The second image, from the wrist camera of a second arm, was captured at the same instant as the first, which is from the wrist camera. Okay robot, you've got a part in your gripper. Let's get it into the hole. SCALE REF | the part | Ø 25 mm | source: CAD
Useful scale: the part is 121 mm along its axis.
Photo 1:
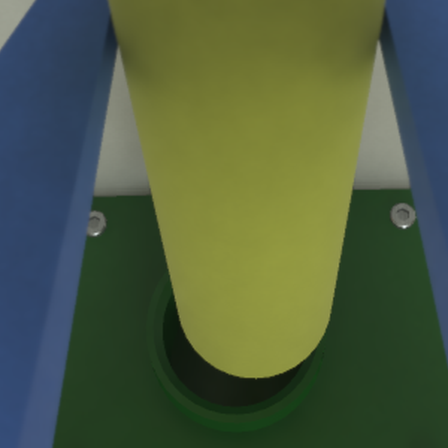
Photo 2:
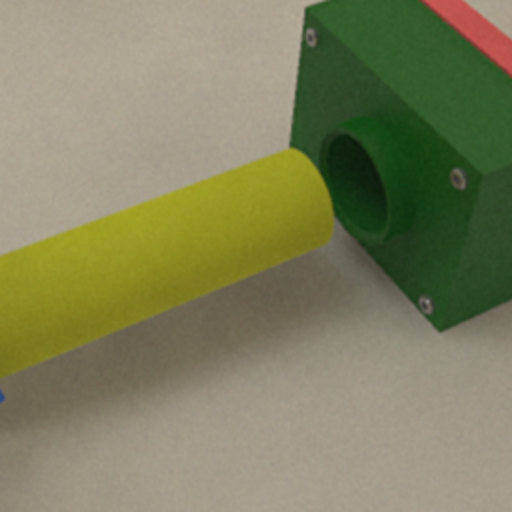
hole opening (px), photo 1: [236, 324]
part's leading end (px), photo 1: [254, 295]
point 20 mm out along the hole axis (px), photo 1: [233, 289]
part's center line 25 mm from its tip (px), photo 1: [253, 244]
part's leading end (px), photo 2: [304, 197]
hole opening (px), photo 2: [352, 185]
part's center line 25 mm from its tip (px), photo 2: [214, 232]
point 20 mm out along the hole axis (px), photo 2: [282, 213]
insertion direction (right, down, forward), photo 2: [0.88, -0.33, 0.35]
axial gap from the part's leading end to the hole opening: 12 mm
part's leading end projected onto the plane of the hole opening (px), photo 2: [343, 181]
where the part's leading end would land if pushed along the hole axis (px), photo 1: [254, 315]

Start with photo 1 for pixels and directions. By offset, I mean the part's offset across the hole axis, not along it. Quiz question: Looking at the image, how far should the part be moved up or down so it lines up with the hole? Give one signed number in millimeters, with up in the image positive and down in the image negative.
-1 mm

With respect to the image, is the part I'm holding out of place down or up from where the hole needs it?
up
